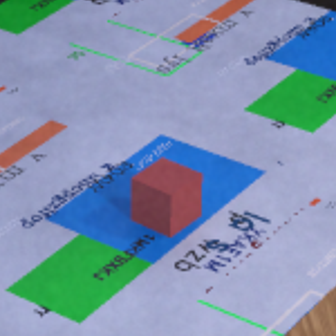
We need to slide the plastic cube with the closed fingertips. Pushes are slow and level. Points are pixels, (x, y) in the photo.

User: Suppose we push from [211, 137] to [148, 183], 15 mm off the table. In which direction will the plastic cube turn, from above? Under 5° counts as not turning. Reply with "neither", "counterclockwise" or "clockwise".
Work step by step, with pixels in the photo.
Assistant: In the photo, it goes mostly left.
The center of mass is at [166, 197]. Projected to the push's height, it's at [166, 188].
The push's line passes above the center of mass.
Pushing left, above the center of mass, turns it counterclockwise.
Answer: counterclockwise
